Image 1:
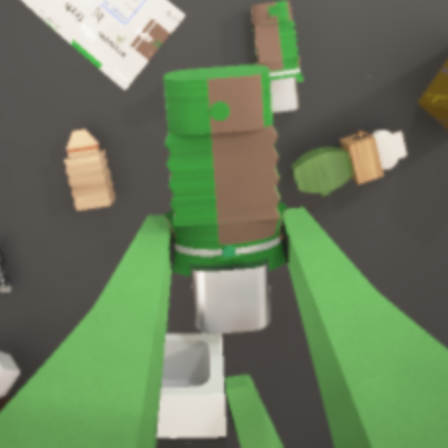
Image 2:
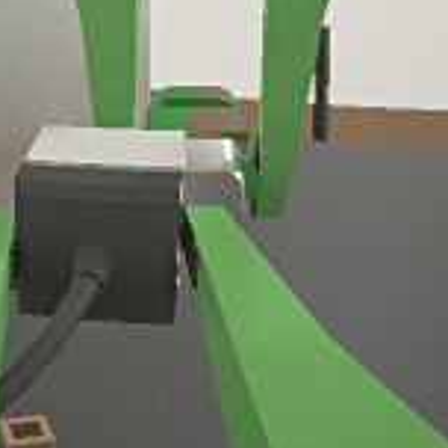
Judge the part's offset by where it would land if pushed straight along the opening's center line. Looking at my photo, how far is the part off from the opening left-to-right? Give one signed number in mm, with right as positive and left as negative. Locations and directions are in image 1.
+14.5 mm

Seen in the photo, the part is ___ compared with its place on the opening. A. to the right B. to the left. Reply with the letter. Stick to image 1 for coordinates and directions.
A

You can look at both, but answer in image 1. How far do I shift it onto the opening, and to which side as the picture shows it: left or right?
14.5 mm to the left

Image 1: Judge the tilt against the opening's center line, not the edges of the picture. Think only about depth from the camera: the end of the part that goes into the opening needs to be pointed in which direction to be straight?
Away from the camera

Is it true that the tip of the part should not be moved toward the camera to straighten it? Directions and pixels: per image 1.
Yes

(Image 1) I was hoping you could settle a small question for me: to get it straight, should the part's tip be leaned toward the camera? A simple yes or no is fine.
No

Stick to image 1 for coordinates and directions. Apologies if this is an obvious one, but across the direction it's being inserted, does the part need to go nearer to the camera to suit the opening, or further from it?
nearer
